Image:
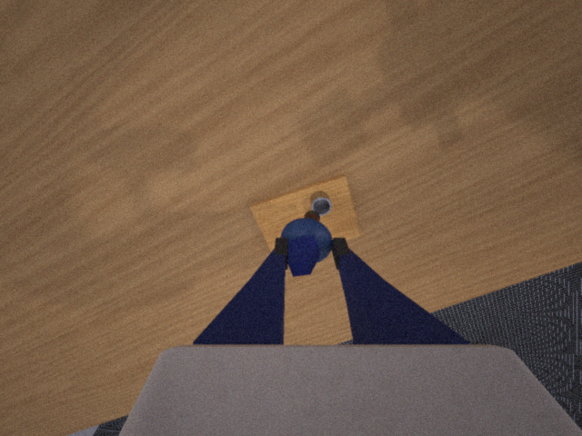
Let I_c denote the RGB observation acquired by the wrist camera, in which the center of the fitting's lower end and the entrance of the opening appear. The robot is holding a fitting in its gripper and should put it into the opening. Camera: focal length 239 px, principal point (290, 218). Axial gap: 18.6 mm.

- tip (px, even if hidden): (312, 217)
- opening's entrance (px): (321, 206)
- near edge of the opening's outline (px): (320, 199)
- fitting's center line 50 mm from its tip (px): (302, 254)
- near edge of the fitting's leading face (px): (310, 210)
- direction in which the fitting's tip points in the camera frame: [0.19, -0.45, 0.87]
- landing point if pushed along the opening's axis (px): (310, 207)

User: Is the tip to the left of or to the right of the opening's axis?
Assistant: left

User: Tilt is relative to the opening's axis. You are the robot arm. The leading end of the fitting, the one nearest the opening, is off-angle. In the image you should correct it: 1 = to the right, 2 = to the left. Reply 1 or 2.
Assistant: 2

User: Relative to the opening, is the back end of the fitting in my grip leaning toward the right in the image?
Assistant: No

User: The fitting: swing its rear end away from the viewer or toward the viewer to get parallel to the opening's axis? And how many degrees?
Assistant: away, 3°
